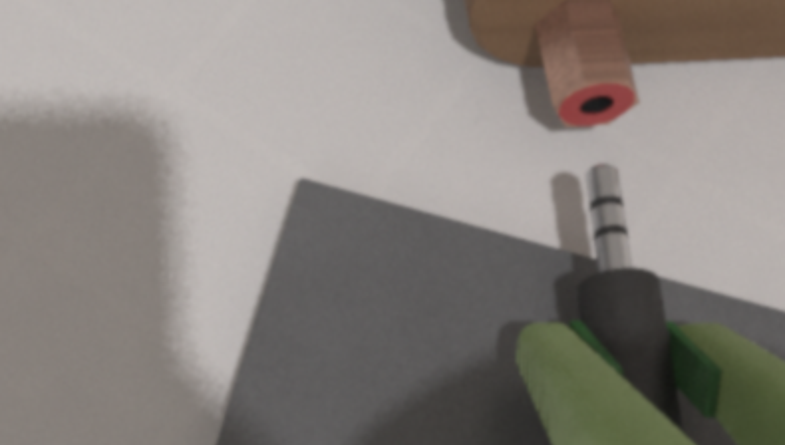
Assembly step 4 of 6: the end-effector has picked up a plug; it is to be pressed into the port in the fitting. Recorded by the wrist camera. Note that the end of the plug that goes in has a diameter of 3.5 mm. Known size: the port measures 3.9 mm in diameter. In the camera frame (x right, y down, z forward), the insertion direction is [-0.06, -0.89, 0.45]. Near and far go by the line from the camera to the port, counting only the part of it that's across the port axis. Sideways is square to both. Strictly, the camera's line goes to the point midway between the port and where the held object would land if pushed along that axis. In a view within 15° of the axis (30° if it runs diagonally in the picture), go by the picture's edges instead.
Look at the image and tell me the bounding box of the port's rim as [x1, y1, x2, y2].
[579, 94, 614, 114]
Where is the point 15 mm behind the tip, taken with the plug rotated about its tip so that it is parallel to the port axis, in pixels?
(628, 291)
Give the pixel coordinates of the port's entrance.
(596, 104)
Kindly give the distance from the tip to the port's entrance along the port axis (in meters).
0.0103
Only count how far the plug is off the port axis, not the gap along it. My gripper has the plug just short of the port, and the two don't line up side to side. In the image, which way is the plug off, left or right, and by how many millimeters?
Left, 1.1 mm
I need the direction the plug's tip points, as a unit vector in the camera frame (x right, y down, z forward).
[0.00, -0.91, 0.41]
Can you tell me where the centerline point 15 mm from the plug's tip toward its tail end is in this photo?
(619, 294)
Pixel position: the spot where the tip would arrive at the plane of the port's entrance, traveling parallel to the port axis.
(583, 90)
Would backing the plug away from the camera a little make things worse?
No
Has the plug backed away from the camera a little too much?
No
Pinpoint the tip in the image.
(601, 169)
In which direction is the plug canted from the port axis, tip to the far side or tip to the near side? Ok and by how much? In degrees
1° to the near side
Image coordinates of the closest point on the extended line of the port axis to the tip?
(614, 183)
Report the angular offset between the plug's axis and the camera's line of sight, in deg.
61
